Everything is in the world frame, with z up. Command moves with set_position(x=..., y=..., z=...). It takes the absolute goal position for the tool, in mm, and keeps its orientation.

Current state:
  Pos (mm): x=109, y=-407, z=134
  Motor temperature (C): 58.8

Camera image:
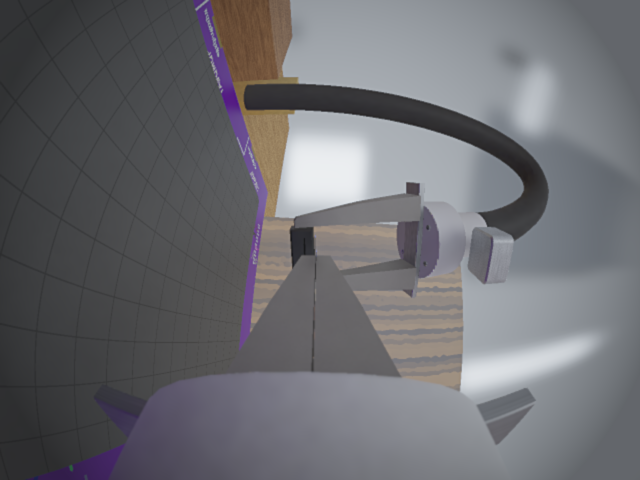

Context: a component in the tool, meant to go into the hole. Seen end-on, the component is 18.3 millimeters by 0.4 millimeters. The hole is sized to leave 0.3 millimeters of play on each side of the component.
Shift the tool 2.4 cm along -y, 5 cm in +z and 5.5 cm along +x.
set_position(x=164, y=-431, z=184)
